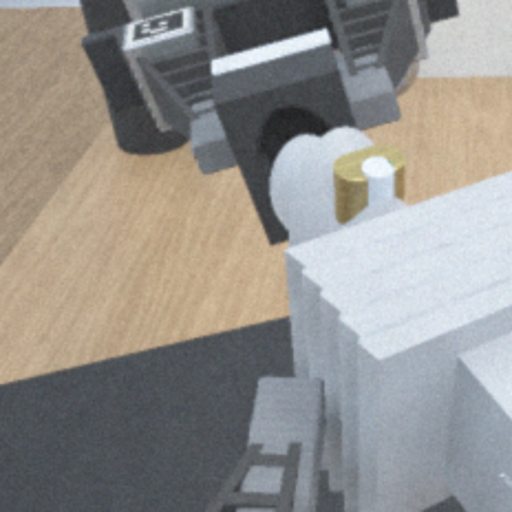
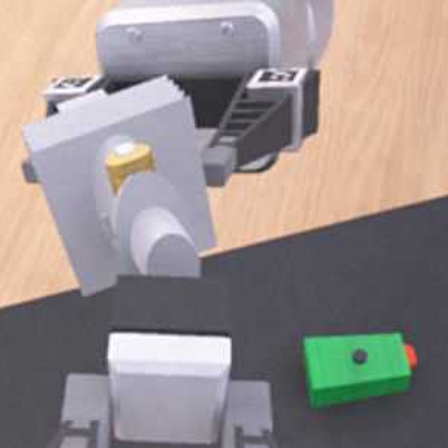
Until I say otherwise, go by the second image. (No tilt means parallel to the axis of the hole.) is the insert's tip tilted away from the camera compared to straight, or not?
no

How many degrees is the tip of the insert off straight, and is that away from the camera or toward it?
16.7°, toward the camera

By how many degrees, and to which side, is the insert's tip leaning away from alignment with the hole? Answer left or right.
18.9 degrees, right

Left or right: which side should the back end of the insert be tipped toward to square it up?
Right

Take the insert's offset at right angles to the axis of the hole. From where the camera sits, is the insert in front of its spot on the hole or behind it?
in front
